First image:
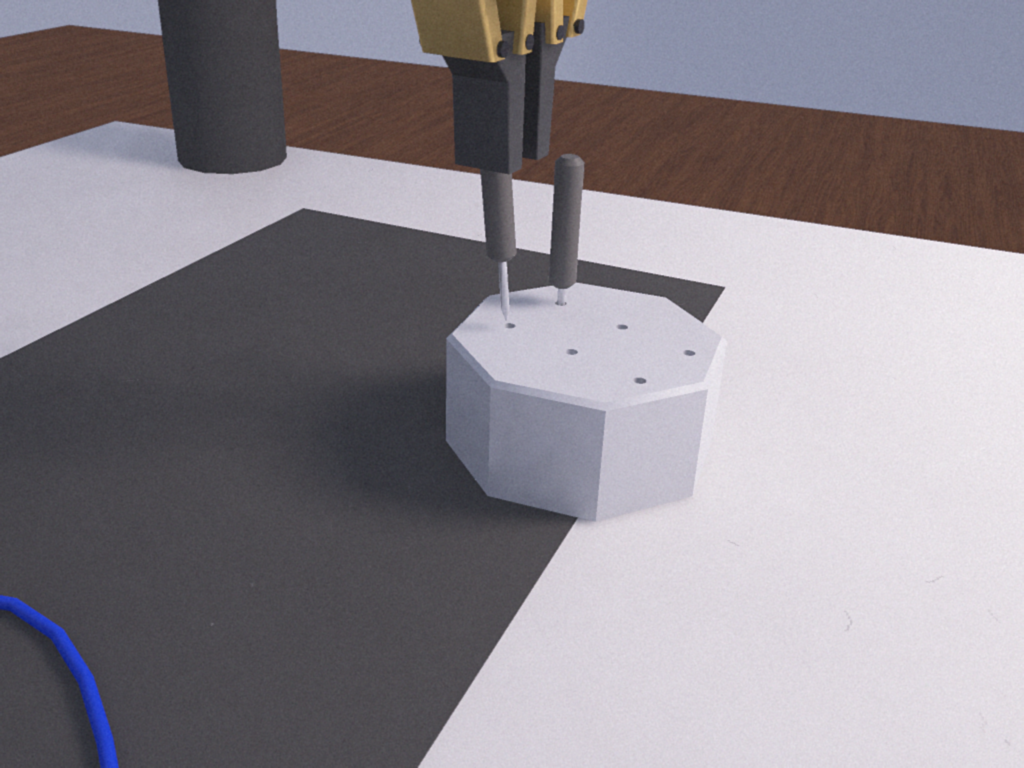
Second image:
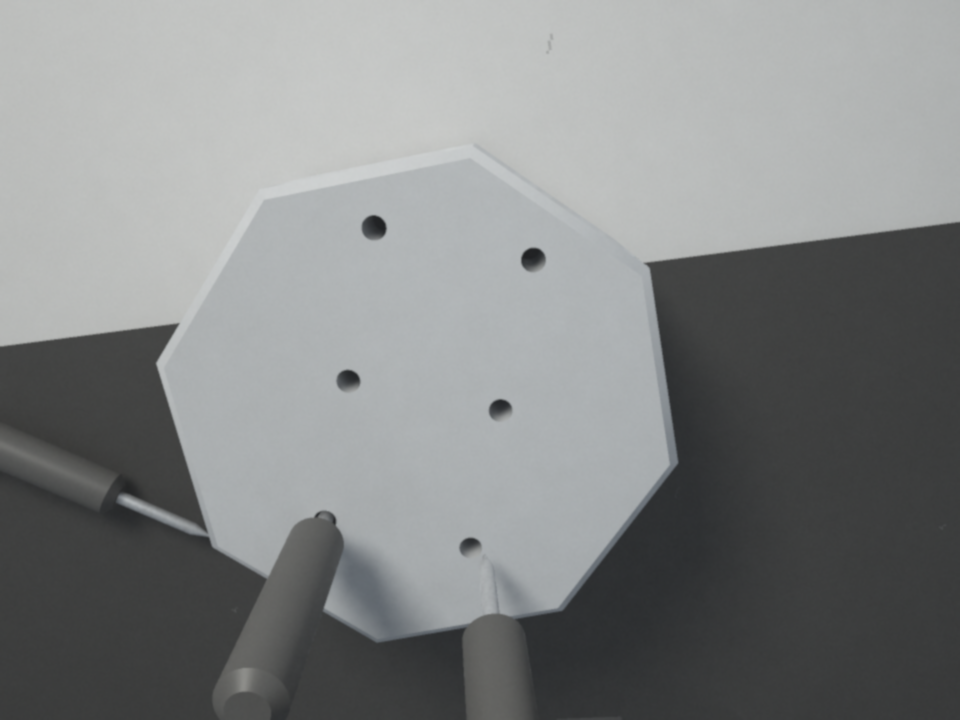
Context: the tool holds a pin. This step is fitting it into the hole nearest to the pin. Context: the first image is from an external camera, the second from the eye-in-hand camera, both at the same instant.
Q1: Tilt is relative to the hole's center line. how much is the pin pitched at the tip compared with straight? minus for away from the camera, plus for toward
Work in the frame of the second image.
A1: +4°

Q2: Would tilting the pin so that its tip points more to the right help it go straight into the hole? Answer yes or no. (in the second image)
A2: yes

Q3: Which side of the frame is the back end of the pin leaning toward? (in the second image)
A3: Right

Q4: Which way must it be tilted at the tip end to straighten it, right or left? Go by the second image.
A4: right

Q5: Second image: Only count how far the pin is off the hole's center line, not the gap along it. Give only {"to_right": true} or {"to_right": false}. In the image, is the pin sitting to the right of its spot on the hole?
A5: {"to_right": true}

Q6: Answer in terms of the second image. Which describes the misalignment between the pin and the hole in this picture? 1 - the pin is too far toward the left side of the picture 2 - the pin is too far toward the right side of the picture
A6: 2

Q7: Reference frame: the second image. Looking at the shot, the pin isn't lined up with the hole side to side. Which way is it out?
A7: Right
